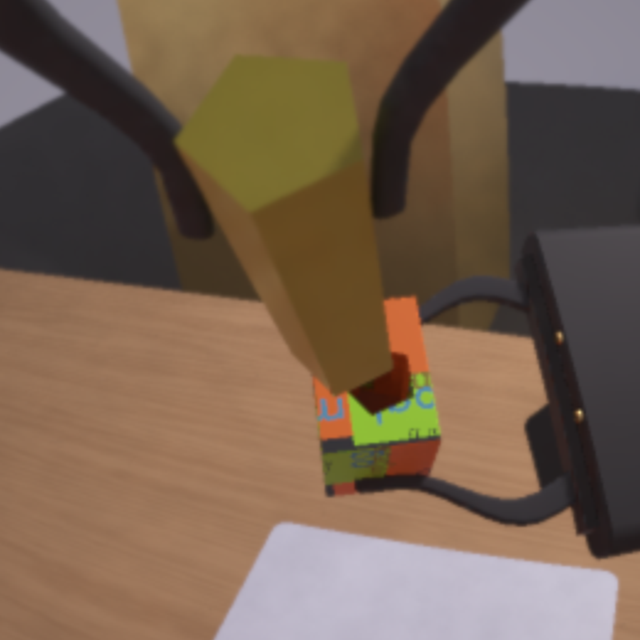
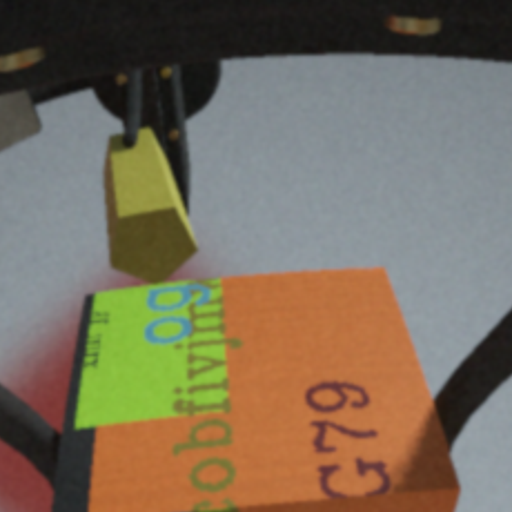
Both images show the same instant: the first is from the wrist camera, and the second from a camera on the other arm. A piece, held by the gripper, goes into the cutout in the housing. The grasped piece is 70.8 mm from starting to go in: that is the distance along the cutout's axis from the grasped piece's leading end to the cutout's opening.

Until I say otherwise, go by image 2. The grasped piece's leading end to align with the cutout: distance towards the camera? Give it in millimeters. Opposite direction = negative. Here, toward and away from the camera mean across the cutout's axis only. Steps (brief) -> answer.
Image 2: tip at x=152, y=246, cutout at x=225, y=349
Image 1: tip at x=344, y=345, cutout at x=379, y=379
Let g be the gap along the axis, d the offset away from image 2's camera, and s the offset to the right in image 2
s ≈ -17.6 mm
In image 2 it looks 32.6 mm out along the axis: 0.62 g - 0.78 d - 0.08 s = 32.6
In image 1 it looks -9.3 mm across the axis (right is positive): -0.94 d - 0.34 s = -9.3
Solving: g = 70.8 mm, d = 16.3 mm
Answer: 16.3

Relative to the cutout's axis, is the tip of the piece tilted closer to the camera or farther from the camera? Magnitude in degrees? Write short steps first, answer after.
Tip at x=152, y=246
50 mm back along its center line: x=141, y=193
If it were straight, that would be at x=159, y=176
The difference has a component of 15.4 px farther from the camera
At about 2.49 px/mm, that's 15.4 / 2.49 = 6.2 mm
Its back end leans asin(6.2 / 50) = 7° that way, so its tip points closer to the camera
Answer: Closer, 7 degrees

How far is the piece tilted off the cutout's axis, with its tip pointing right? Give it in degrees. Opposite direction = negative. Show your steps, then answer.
Tip at x=152, y=246
50 mm back along its center line: x=141, y=193
If it were straight, that would be at x=159, y=176
The difference has a component of 17.9 px left
At about 2.91 px/mm, that's 17.9 / 2.91 = 6.2 mm
Its back end leans asin(6.2 / 50) = 7° that way, so its tip points right
Answer: 7

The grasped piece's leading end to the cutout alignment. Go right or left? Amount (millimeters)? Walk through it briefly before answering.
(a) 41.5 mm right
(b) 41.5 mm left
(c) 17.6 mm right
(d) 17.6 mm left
Tip at x=152, y=246, cutout at x=225, y=349
Gap along the axis ≈ 70.8 mm
Pushed straight in, it lands at x=140, y=409
Its miss has a component of 84.7 px left
Scale that way ≈ 4.8 px/mm
Offset = 84.7 / 4.8 = 17.6 mm
Answer: c
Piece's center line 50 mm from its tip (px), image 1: x=320, y=269
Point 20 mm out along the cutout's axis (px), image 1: x=381, y=354
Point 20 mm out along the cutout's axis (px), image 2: x=222, y=294
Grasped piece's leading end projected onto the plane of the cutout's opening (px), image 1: x=346, y=437
